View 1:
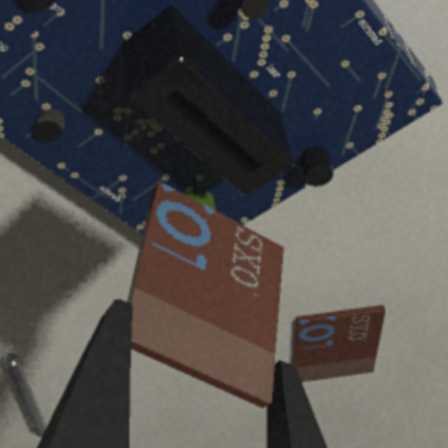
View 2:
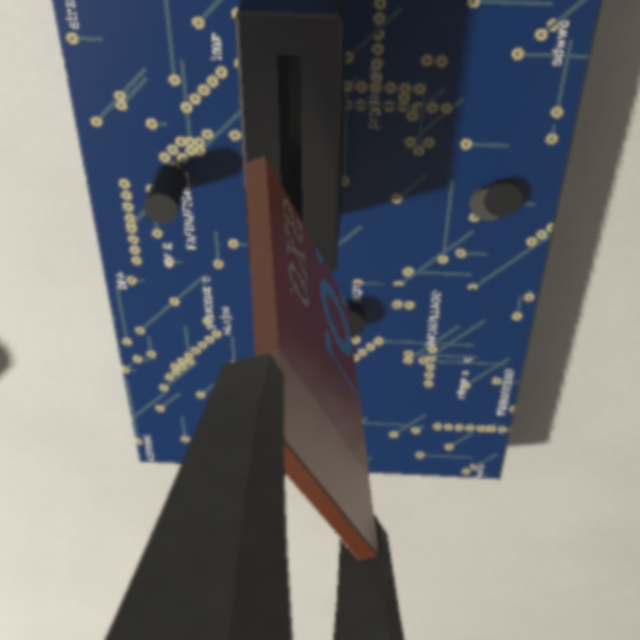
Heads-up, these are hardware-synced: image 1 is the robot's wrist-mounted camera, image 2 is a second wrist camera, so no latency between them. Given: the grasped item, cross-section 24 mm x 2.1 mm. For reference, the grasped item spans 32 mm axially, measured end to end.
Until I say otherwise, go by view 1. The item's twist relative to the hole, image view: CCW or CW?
CCW
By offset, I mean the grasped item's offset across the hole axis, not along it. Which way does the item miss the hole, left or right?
left
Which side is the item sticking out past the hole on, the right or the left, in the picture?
left
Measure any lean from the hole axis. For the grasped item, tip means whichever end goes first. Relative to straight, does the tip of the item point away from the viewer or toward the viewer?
away
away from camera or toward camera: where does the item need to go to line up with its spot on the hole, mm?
toward camera, 1.5 mm
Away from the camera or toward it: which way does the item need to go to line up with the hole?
toward
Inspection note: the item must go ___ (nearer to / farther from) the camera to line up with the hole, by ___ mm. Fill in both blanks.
Nearer to, 1.5 mm
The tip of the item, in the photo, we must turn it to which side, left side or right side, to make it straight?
left
